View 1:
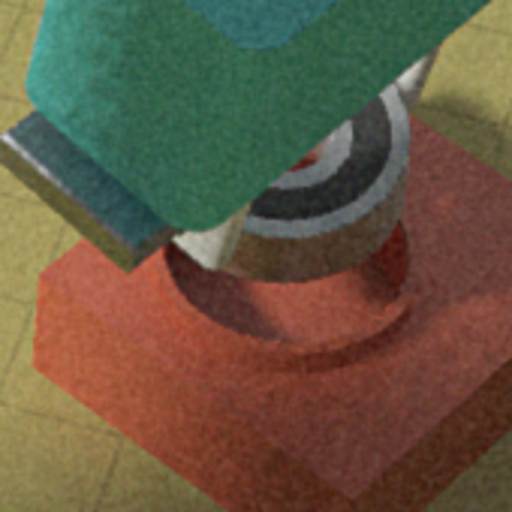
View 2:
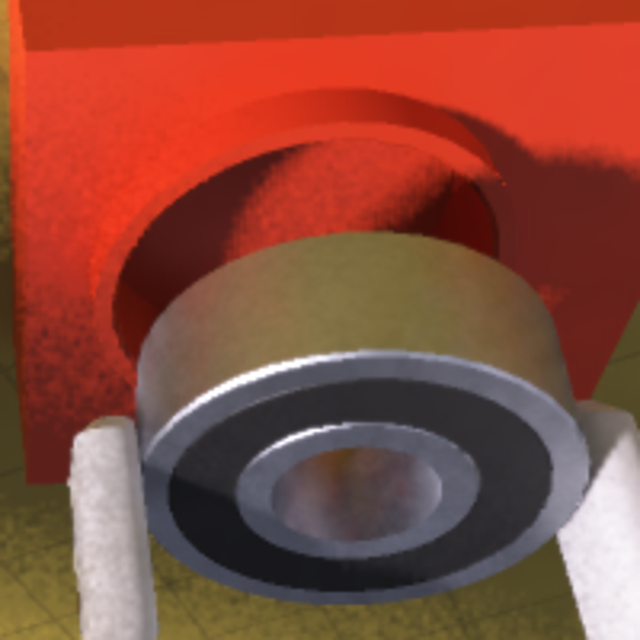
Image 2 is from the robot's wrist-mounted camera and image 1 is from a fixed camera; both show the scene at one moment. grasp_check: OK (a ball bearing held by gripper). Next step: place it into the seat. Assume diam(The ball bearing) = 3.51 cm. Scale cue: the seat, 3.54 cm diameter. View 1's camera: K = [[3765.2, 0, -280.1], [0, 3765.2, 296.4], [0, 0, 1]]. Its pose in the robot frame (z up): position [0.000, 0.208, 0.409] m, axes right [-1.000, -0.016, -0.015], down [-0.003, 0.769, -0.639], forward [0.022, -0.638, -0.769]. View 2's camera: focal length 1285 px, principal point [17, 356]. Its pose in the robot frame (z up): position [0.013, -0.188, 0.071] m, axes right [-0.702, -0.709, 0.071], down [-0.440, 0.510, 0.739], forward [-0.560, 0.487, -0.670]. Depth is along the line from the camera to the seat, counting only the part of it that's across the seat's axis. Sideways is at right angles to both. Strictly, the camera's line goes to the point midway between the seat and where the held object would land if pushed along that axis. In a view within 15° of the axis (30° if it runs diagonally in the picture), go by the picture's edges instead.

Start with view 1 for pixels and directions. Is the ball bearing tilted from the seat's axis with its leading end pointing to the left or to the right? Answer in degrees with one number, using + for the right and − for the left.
3
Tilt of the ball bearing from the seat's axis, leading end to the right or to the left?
right
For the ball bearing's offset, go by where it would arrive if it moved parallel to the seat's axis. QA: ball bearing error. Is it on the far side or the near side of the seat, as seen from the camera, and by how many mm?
Far side, 1.3 mm
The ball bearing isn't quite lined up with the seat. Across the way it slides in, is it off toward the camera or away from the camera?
away
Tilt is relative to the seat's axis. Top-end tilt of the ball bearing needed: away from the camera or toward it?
The top end needs tilting 8° away from the camera.
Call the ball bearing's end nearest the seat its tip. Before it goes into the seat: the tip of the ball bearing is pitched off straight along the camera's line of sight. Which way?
Away from the lens
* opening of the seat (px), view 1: [286, 248]
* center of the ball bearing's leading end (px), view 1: [282, 181]
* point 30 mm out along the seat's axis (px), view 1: [307, 109]
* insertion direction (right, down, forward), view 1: [0.02, 0.64, 0.77]
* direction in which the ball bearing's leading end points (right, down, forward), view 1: [0.09, 0.54, 0.84]
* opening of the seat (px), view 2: [304, 292]
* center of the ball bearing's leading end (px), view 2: [341, 379]
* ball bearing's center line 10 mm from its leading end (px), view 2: [352, 474]
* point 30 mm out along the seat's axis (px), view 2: [388, 562]
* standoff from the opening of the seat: 12.9 mm
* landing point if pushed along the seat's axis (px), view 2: [308, 275]
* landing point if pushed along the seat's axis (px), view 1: [274, 239]
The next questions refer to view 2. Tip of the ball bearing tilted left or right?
Right
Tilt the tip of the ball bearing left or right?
Left
